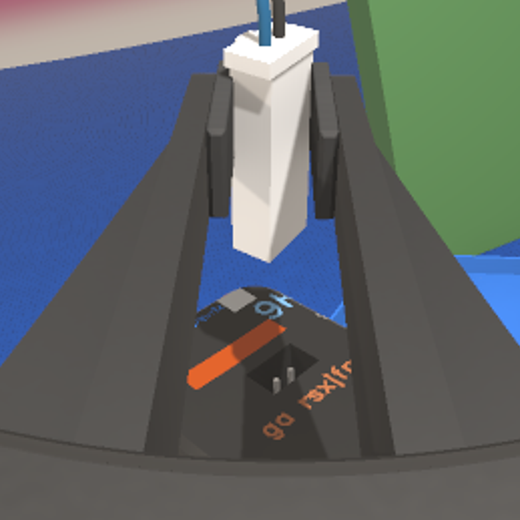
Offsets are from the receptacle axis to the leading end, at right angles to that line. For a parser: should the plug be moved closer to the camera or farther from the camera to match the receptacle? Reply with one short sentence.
It should be moved closer to the camera.

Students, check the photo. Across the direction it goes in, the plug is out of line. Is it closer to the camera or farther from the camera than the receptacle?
Farther

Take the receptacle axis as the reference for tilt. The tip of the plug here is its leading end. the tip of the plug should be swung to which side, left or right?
right

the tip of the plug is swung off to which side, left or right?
left

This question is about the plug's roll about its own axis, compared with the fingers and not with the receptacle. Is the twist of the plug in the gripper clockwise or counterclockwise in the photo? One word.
clockwise

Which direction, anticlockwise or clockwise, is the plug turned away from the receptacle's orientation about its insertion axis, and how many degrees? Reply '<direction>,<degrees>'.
anticlockwise,12

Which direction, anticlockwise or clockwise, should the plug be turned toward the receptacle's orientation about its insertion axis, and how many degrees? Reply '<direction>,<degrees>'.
clockwise,12

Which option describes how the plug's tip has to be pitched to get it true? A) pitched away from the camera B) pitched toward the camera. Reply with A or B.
B

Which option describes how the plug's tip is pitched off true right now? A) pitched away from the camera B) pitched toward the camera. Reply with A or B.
A
